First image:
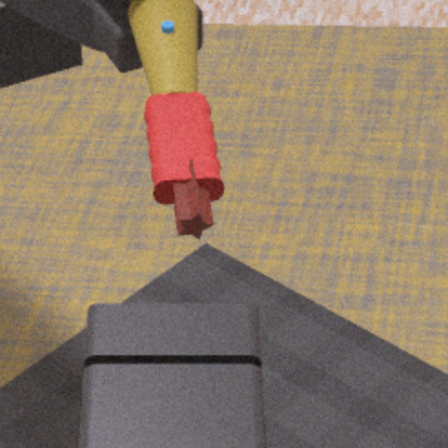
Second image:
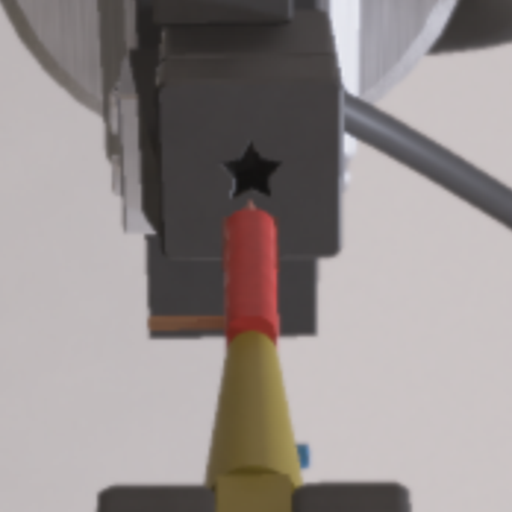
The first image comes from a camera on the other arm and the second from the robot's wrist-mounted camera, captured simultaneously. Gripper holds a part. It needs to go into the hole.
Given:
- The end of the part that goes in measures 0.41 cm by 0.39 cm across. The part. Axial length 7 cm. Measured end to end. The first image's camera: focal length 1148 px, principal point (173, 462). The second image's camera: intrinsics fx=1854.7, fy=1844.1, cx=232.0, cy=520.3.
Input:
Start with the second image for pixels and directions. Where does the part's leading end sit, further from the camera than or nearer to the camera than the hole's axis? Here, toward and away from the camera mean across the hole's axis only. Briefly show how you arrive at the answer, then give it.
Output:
The second image: tip at (250, 224), hole at (250, 172)
The first image: tip at (194, 226), hole at (173, 356)
Let g be the gap along the axis, d the offset away from the second image's camera, and s the offset to the right in the second image
s ≈ -0.2 mm
In the second image it looks 3.8 mm out along the axis: 0.32 g + 0.95 d = 3.8
In the first image it looks 13.9 mm out along the axis: 0.75 g + 0.01 d + 0.66 s = 13.9
Solving: g = 18.7 mm, d = -2.3 mm
Answer: Nearer

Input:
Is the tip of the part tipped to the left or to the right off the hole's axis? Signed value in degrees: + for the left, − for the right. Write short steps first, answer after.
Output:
Tip at (250, 224)
30 mm back along its center line: (252, 434)
If it were straight, that would be at (253, 396)
The difference has a component of 1.9 px to the left
At about 16.26 px/mm, that's 1.9 / 16.26 = 0.1 mm
Its tail end leans asin(0.1 / 30) = 0° that way
Answer: 0

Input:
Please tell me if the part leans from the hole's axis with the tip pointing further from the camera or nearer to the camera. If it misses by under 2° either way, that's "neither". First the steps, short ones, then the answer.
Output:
If it were straight, the part would be seen about 20° from end-on
It's seen about 25° from end-on
Its tail end leans 25 - 20 = 5° further from the camera, so its tip points nearer to the camera
Answer: Nearer

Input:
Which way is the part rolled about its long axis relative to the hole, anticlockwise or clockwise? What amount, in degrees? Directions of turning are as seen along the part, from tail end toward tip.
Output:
0°
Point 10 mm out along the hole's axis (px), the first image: (173, 283)
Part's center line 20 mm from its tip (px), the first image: (177, 111)
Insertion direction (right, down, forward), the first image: [0.00, 0.81, -0.59]
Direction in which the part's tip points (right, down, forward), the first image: [0.09, 0.80, -0.59]
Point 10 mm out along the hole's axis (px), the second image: (251, 213)
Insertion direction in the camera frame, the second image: [0.00, -0.49, 0.87]
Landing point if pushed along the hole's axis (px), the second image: (248, 146)
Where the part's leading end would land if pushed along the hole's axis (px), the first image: (196, 357)
